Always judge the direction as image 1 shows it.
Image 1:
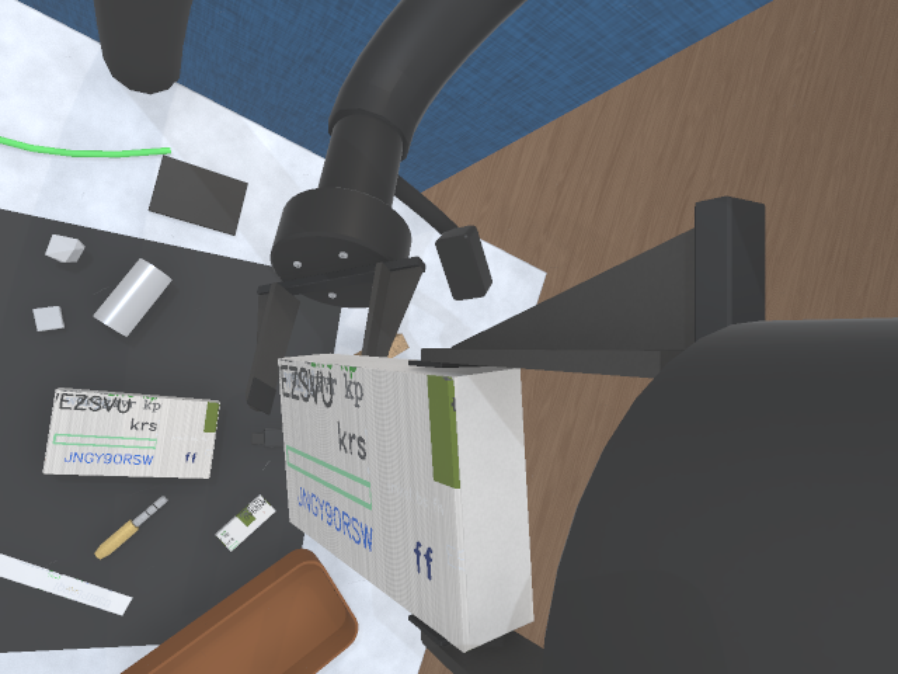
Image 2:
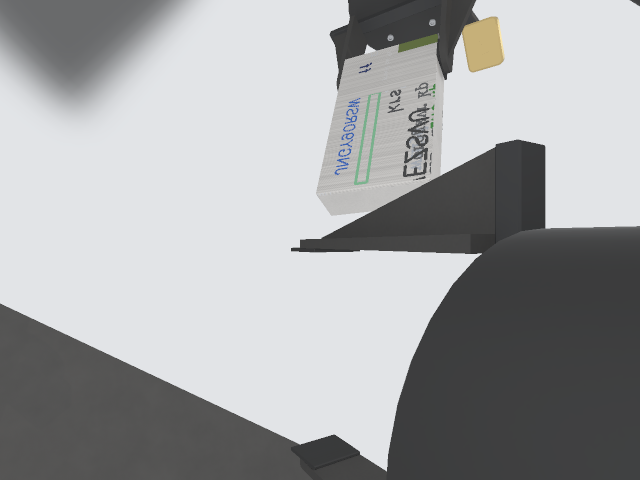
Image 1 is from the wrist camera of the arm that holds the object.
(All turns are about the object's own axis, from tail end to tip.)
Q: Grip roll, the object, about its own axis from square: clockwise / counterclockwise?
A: Counterclockwise
